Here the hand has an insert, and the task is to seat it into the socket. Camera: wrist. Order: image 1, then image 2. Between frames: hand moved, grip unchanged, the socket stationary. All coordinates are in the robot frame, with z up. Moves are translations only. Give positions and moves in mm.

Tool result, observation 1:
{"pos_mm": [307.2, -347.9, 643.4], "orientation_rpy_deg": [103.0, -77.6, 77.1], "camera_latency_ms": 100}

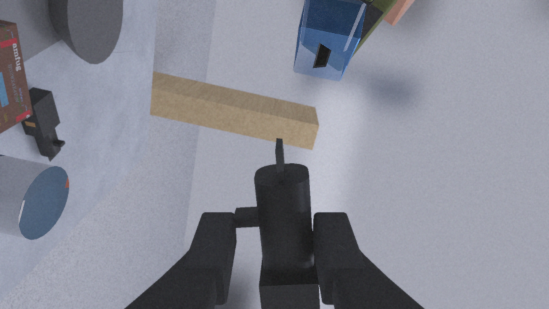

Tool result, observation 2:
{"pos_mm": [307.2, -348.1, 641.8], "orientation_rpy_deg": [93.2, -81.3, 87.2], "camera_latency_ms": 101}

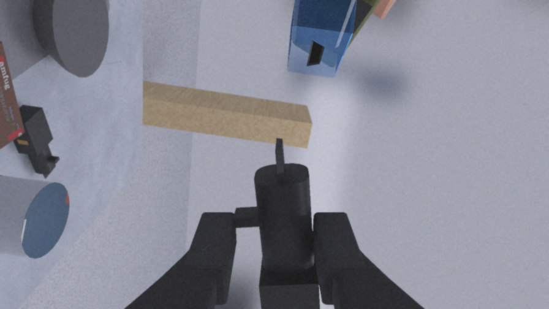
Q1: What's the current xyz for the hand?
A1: [307.2, -348.1, 641.8]
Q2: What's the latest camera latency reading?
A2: 101 ms
